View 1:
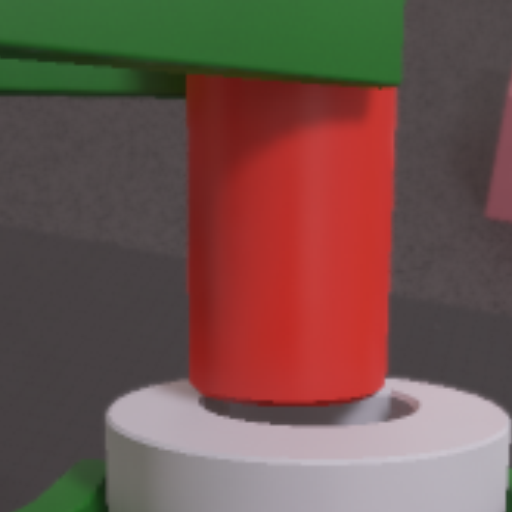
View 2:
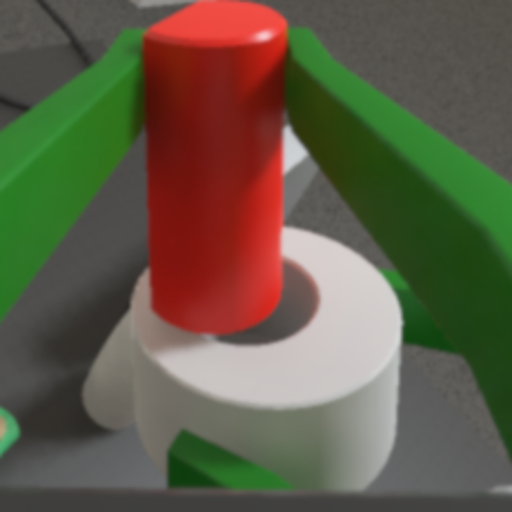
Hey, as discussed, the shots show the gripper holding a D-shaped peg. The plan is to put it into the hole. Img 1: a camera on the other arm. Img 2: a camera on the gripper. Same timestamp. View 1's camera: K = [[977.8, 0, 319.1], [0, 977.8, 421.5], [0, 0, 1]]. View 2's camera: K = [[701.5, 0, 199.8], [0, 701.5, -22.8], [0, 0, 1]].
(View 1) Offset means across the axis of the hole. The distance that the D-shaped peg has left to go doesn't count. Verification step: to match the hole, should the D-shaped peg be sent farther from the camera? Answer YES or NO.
NO
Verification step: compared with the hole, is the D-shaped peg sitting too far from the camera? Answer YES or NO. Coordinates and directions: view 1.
YES
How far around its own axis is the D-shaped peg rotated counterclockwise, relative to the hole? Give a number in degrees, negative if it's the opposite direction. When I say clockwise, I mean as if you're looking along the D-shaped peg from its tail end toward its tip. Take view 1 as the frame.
+4
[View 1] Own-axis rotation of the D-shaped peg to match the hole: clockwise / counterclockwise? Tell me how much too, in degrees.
4° clockwise
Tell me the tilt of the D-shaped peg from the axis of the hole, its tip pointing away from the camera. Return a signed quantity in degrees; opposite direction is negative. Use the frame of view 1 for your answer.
0
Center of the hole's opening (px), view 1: (309, 401)
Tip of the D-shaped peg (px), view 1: (287, 387)
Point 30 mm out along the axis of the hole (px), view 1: (313, 221)
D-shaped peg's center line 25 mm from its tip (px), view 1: (289, 244)
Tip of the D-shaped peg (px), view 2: (212, 289)
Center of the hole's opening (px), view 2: (244, 291)
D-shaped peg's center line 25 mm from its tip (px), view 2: (211, 199)
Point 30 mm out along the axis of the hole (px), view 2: (244, 183)
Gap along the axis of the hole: 0.9 mm
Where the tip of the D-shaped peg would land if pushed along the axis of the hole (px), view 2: (212, 292)
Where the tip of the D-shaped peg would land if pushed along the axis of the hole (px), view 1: (287, 392)
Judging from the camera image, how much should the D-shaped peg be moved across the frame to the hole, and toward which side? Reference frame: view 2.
8.2 mm toward the right
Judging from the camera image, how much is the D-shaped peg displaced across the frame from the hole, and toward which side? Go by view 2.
8.2 mm toward the left
